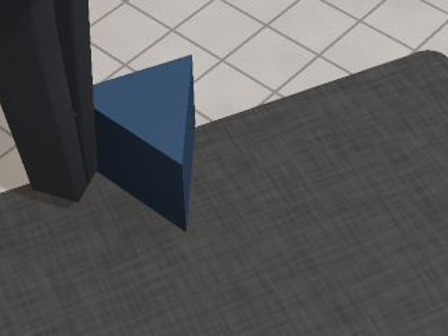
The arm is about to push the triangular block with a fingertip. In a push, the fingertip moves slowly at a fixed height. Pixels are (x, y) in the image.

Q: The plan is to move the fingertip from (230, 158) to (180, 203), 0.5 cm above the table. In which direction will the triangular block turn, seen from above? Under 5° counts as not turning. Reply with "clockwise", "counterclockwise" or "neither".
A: clockwise
